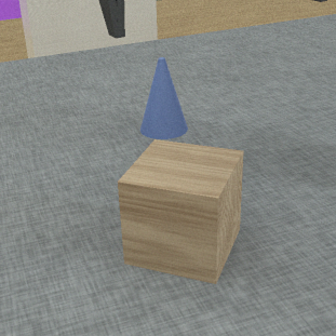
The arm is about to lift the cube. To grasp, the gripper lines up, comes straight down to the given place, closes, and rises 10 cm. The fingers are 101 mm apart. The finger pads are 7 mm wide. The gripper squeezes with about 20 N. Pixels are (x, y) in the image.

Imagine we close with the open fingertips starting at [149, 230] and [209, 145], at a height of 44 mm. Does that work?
Yes.
